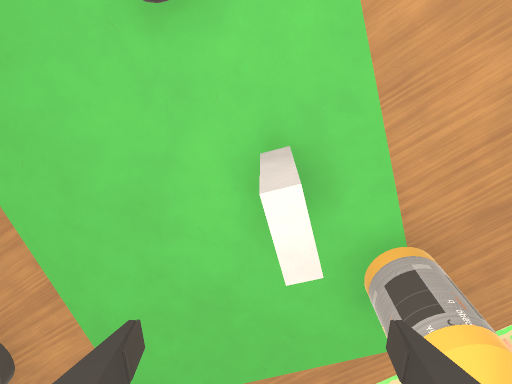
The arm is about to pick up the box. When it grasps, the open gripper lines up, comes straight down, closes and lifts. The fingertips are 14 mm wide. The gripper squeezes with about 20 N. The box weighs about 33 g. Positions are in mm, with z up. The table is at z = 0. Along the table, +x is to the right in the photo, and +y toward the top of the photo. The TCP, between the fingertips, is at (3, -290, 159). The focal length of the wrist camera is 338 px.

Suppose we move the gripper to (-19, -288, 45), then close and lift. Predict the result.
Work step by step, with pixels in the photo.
Open fingertips: (165, 207) and (300, 207)
Their height above the table: 45 mm
Way in: a finger hits the box at (309, 244).
Answer: A finger hits the box on the way in.
